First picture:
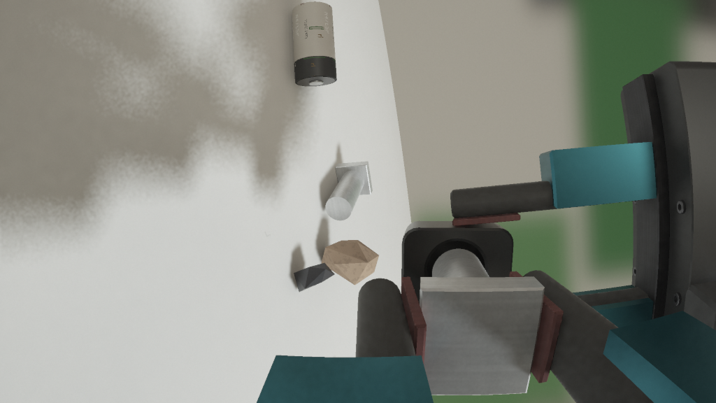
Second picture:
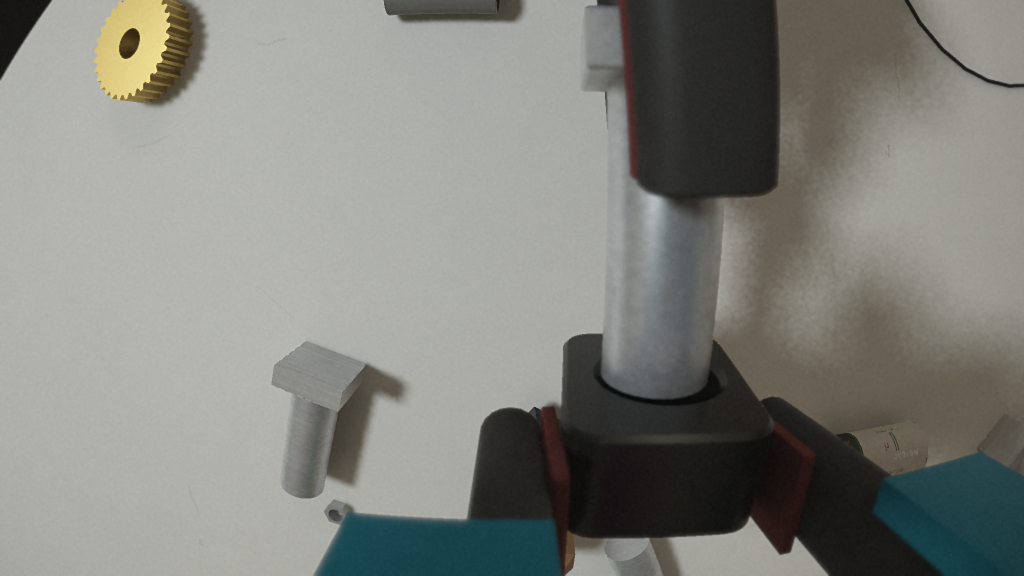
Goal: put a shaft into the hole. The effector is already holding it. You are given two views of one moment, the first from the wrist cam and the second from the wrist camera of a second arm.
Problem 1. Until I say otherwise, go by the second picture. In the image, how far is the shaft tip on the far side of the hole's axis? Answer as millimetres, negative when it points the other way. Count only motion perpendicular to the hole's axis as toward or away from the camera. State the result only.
-0.6
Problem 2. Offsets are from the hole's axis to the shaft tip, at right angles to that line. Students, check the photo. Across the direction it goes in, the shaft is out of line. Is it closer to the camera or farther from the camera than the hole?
Closer
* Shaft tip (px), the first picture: [457, 273]
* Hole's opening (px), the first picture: [456, 270]
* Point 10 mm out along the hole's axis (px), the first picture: [458, 278]
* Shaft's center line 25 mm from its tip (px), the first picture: [464, 297]
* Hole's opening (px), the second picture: [660, 373]
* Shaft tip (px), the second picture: [654, 373]
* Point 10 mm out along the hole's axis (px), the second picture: [665, 318]
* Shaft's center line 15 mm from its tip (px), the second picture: [661, 289]
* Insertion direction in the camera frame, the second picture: [0.02, 0.96, 0.27]
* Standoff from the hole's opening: 0.2 mm
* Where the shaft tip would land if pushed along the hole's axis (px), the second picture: [654, 374]
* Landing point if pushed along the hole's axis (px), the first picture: [457, 273]
